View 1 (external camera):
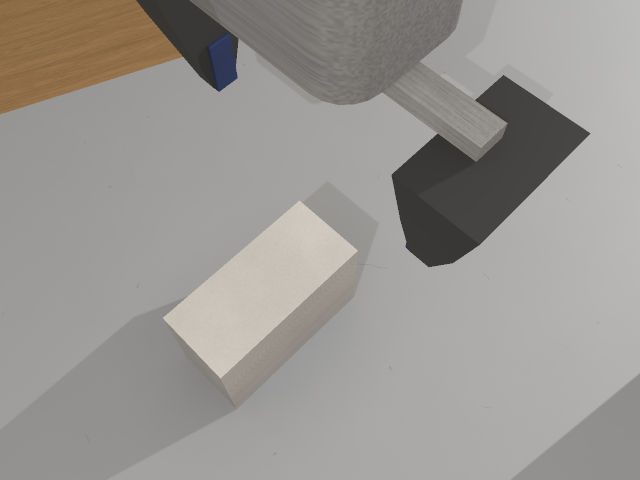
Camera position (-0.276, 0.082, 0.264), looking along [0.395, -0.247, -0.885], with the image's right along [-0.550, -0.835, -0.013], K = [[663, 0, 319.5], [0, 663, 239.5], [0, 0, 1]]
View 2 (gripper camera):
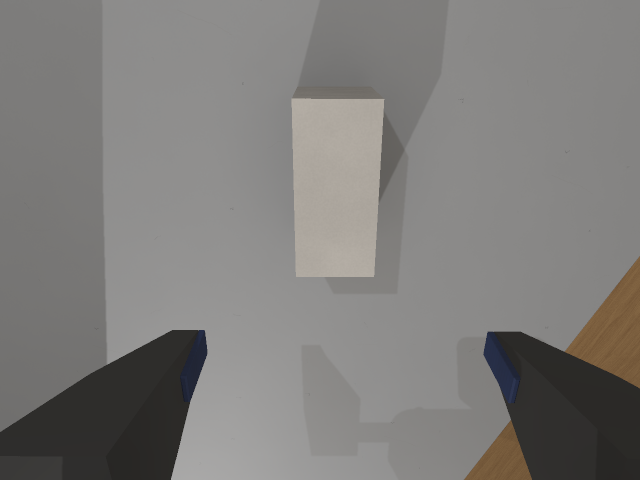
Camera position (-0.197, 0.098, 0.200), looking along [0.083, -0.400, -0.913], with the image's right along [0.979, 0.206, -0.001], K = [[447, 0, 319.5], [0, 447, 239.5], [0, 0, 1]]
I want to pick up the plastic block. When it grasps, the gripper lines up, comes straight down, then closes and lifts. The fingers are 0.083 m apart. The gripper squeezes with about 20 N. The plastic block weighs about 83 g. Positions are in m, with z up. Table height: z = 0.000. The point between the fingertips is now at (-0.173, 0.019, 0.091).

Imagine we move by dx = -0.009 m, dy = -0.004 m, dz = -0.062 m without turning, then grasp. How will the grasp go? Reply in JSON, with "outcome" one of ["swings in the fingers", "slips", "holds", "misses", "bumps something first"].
{"outcome": "holds"}

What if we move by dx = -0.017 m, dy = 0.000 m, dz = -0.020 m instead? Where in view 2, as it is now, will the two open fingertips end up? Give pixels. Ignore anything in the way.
(168, 296) and (416, 297)

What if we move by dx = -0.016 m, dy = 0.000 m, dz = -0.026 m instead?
(178, 288) and (416, 289)

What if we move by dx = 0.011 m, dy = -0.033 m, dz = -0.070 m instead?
(257, 310) and (433, 311)

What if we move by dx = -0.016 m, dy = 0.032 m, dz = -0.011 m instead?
(173, 220) and (458, 221)
